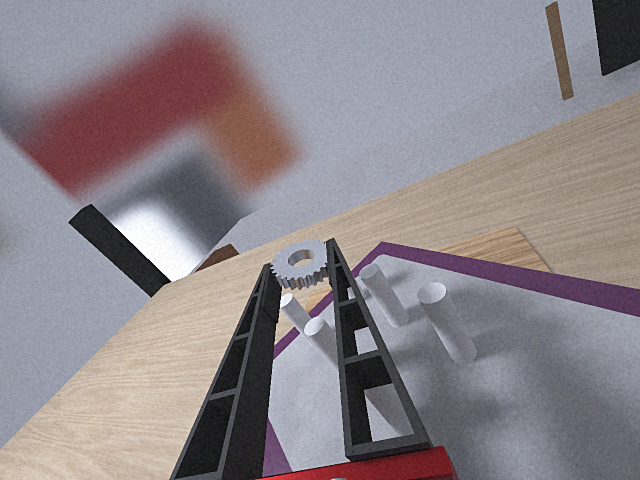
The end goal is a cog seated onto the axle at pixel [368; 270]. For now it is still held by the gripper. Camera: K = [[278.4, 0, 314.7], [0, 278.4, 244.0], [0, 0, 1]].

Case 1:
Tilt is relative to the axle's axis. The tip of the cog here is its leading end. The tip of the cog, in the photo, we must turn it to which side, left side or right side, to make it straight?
right

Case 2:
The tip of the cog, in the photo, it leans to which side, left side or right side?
left

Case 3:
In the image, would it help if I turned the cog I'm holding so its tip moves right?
Yes

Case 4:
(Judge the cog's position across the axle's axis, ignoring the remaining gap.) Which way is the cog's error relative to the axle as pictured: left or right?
Left

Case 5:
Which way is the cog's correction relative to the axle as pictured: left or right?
Right

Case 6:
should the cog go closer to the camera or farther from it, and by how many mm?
farther from the camera, 2 mm

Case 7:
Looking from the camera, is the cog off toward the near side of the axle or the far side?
Near side

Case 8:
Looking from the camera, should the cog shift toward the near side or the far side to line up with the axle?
Far side

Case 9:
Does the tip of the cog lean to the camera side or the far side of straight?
It leans to the far side, by 12°.
